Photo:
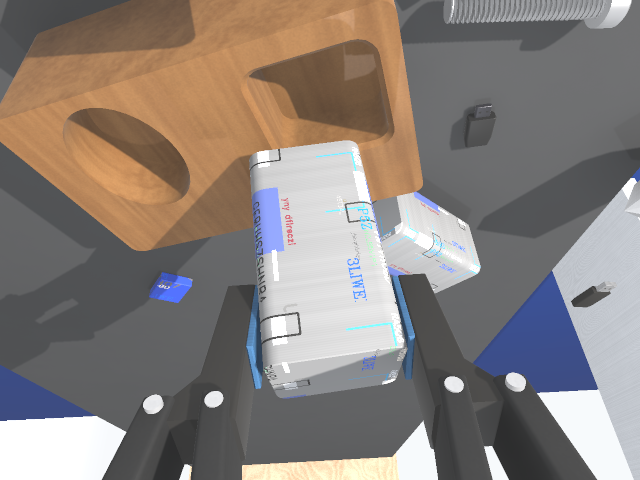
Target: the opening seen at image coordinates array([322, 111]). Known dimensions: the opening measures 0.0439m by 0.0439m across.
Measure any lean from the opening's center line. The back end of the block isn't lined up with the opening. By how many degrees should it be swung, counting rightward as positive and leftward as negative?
-5°
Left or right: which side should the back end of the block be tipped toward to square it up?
Left
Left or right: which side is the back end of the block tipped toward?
Right
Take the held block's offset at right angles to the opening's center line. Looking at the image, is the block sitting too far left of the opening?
Yes
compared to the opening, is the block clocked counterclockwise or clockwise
clockwise
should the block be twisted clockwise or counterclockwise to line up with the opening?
counterclockwise
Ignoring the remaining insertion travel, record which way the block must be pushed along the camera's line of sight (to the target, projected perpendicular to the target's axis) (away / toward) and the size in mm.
Toward, 32.7 mm
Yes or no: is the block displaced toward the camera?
No
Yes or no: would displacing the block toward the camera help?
Yes
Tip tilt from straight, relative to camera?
2° toward the camera.
